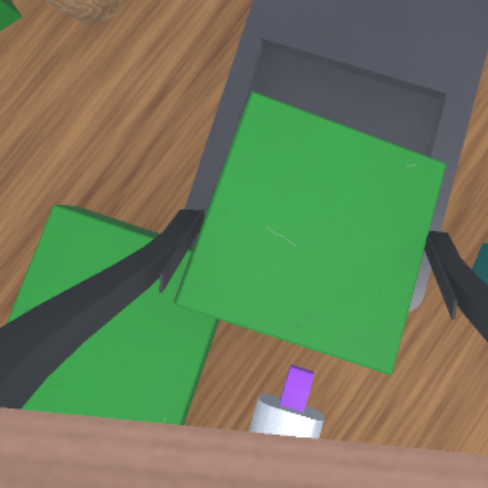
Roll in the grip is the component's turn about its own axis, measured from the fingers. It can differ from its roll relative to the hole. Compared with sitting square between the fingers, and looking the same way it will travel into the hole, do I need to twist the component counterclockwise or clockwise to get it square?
counterclockwise
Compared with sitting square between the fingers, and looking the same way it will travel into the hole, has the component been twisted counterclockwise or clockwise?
clockwise
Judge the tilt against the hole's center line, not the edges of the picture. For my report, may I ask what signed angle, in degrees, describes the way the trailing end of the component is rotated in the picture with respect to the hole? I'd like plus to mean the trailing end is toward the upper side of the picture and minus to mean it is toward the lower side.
+4°
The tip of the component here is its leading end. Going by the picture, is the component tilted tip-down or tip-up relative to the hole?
tip-down
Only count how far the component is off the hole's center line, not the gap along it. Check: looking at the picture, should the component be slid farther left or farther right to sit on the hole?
Farther right
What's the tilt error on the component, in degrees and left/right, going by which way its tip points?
10° left
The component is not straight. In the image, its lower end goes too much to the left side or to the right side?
left
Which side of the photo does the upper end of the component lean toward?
The right.
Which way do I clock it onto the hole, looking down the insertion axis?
Counterclockwise
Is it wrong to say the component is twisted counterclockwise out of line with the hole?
Yes
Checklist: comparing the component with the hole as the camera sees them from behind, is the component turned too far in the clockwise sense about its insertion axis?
Yes
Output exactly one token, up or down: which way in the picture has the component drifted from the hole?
down
